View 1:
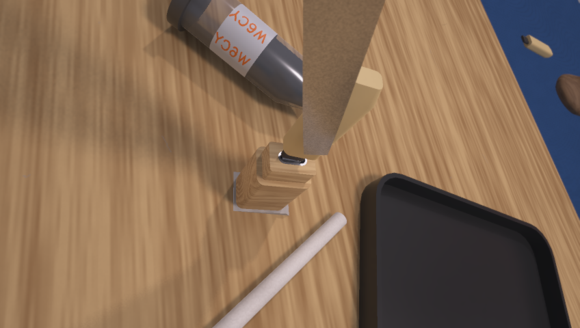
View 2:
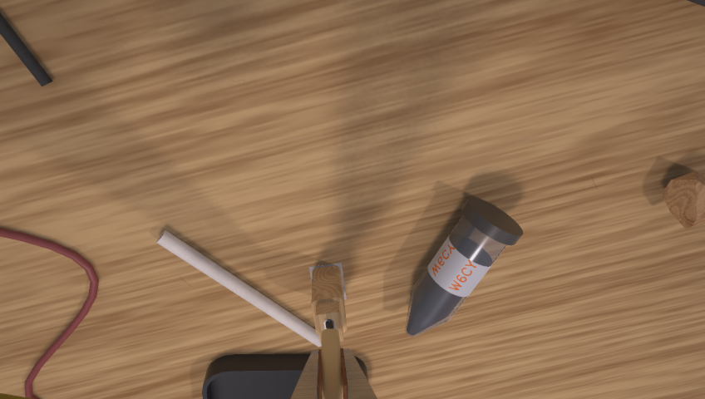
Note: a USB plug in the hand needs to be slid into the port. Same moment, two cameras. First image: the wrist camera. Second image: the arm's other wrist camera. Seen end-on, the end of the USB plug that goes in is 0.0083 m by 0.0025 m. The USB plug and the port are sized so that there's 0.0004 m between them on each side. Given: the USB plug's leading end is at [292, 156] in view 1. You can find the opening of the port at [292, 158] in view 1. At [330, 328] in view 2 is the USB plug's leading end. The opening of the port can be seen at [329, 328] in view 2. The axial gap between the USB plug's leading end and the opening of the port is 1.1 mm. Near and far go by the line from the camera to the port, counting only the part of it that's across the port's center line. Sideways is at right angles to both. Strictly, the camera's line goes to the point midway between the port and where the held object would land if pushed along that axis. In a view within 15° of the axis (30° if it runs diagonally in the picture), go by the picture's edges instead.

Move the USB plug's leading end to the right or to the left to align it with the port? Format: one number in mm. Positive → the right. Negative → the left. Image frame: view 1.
0.6
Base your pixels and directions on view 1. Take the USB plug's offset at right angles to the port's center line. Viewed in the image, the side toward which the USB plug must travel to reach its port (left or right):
Right
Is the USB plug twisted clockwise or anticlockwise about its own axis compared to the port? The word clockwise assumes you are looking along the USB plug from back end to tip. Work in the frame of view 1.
clockwise
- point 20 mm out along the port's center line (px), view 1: [319, 130]
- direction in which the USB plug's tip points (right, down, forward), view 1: [-0.38, 0.39, 0.84]
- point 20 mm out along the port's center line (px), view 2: [331, 360]
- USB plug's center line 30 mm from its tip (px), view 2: [332, 380]
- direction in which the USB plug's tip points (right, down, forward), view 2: [-0.07, -0.39, 0.92]
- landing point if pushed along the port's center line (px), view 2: [329, 327]
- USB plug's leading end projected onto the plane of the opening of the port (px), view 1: [290, 157]
